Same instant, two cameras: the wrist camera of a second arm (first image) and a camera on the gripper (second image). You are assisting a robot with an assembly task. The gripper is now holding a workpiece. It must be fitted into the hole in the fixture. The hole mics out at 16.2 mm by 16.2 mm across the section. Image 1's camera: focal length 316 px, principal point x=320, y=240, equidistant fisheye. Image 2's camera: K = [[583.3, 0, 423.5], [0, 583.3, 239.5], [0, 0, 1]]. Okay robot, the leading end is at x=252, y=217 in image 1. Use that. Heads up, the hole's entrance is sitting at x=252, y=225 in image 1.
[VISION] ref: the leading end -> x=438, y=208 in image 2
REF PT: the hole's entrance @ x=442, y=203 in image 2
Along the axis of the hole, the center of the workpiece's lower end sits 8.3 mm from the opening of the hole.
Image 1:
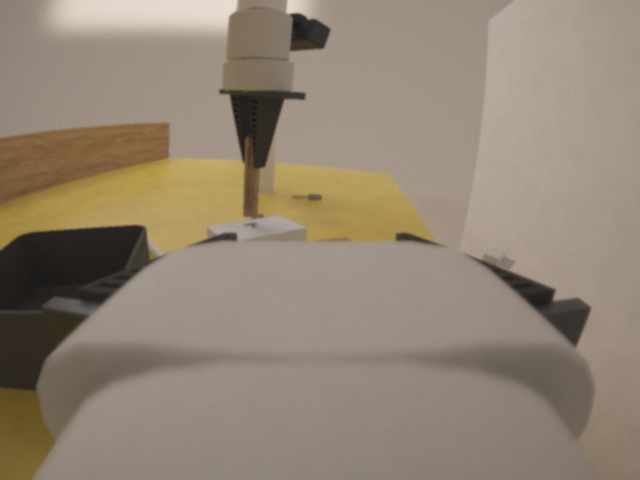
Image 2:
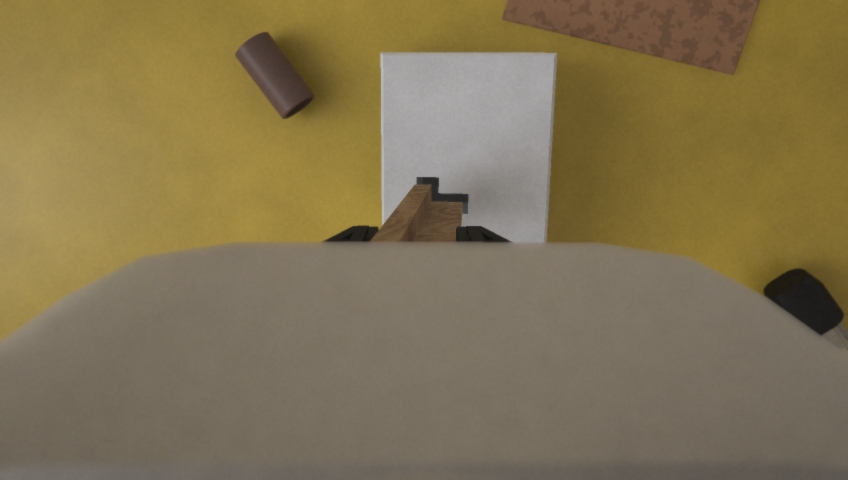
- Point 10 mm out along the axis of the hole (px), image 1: x=252, y=216
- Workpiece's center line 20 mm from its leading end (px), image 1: x=252, y=198
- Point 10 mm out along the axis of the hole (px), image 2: x=440, y=208
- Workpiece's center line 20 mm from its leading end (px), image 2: x=434, y=220
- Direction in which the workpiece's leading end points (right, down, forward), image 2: [0.08, -0.22, 0.97]
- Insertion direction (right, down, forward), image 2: [0.09, -0.22, 0.97]
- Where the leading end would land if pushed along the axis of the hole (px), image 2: x=440, y=203
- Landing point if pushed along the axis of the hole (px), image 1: x=252, y=225
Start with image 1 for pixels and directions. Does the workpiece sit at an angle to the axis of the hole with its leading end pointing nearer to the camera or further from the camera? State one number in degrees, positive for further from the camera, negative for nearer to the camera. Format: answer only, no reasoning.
0
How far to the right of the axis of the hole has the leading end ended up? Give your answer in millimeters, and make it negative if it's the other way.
0
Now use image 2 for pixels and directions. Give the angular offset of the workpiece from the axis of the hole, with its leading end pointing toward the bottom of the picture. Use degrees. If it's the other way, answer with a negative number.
0
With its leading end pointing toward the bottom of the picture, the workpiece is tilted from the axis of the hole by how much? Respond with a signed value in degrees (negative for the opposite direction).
0
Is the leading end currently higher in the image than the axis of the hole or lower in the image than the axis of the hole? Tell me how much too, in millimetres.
0 mm
